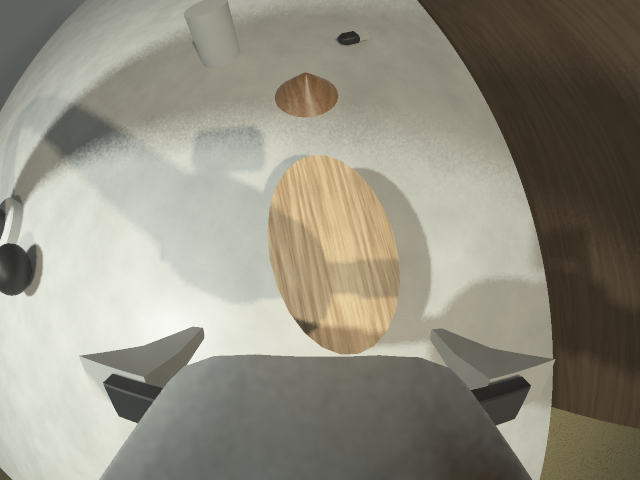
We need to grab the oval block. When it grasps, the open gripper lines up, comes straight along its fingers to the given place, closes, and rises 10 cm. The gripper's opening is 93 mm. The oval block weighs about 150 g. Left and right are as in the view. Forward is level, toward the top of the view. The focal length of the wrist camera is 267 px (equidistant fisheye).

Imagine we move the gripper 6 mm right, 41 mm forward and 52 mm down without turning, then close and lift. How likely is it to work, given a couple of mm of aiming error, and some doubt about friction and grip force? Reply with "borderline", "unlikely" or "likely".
likely

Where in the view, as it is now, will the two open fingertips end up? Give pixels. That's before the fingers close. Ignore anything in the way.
(250, 259) and (401, 260)

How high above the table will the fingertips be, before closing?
22 mm
